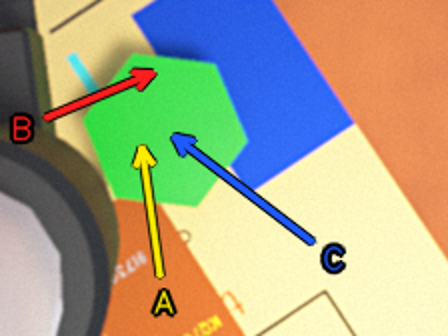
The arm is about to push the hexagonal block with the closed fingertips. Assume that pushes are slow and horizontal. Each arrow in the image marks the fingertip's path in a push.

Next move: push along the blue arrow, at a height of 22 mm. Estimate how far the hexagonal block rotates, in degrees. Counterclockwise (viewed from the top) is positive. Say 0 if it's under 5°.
0
